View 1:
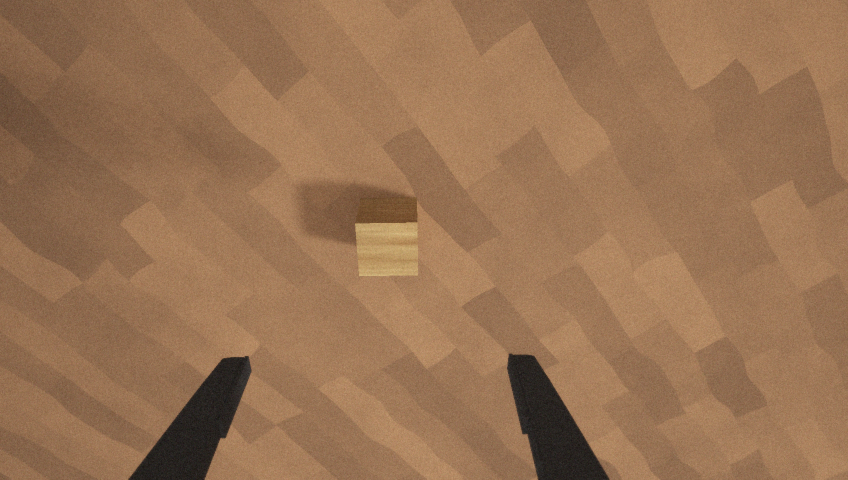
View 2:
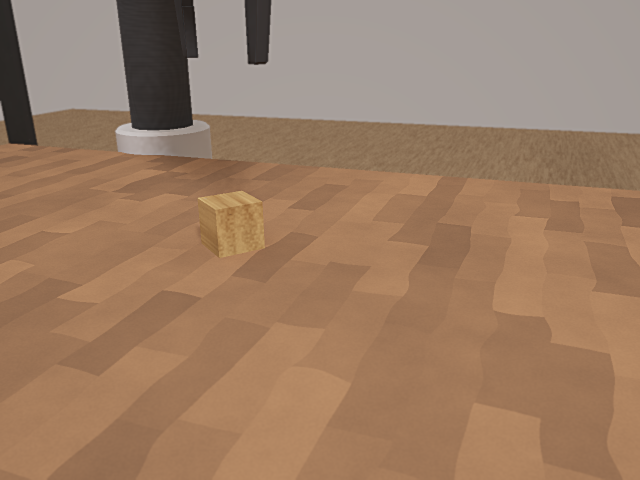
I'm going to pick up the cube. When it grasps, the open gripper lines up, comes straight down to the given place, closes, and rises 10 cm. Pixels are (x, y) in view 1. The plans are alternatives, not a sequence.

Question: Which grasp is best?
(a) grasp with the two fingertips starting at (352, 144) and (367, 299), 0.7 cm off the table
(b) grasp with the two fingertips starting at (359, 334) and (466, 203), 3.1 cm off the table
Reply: (a)

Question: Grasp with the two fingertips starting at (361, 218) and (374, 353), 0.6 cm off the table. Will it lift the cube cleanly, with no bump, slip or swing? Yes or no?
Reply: No

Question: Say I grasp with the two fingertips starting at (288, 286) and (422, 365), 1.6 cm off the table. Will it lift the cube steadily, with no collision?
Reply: No

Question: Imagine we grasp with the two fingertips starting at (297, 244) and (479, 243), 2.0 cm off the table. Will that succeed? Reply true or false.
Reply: true

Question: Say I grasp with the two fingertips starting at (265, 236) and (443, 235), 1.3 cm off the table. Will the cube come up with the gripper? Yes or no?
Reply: Yes

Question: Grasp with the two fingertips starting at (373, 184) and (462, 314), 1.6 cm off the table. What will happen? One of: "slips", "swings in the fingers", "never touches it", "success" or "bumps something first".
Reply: slips

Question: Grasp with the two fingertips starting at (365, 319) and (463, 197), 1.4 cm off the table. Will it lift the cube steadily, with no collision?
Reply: No

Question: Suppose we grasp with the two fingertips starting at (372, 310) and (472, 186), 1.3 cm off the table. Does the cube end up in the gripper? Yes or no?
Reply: No

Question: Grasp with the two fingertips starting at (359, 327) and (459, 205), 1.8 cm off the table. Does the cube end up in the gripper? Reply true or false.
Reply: false
